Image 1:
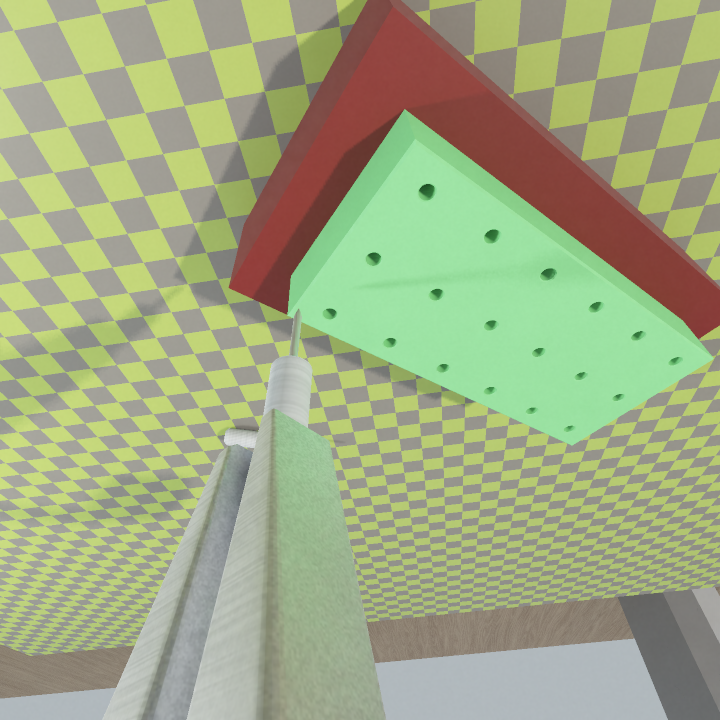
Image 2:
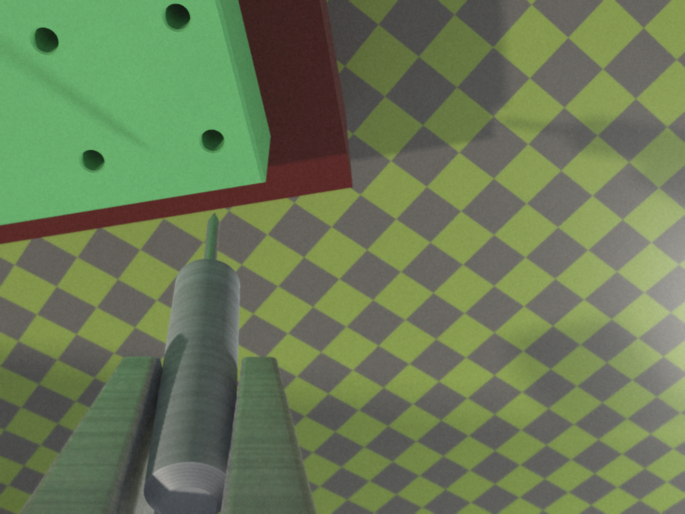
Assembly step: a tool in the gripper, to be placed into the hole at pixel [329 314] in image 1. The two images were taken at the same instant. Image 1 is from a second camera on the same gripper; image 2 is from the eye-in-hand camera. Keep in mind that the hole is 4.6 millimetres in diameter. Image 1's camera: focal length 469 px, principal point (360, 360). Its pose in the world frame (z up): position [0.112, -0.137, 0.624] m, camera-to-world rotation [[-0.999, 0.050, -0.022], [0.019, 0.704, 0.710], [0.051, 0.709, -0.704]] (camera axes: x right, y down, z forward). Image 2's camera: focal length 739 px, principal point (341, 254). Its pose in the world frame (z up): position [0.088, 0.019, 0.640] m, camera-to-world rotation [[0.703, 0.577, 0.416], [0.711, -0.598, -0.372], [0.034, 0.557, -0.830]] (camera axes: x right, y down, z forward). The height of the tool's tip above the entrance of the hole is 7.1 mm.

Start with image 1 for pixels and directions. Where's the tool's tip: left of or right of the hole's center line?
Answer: left

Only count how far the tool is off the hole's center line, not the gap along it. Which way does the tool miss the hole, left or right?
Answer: left

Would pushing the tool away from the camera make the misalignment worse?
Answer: No

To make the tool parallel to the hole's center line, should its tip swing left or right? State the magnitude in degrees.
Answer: left, 2°

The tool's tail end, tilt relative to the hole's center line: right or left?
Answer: left

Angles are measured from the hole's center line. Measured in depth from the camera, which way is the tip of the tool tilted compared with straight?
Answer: Toward the camera

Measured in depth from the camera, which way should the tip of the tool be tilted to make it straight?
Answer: Away from the camera
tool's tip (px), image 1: (298, 308)
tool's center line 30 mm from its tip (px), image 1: (289, 387)
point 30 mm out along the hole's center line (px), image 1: (330, 383)
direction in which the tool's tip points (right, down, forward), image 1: [-0.01, -0.74, 0.67]
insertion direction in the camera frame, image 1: [-0.05, -0.71, 0.70]
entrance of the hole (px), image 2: (212, 140)
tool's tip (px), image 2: (214, 213)
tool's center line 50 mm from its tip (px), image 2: (198, 392)
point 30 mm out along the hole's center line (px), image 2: (191, 220)
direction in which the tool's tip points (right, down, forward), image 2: [-0.10, -0.55, 0.83]
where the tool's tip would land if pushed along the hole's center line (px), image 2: (218, 195)
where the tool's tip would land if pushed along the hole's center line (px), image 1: (299, 294)
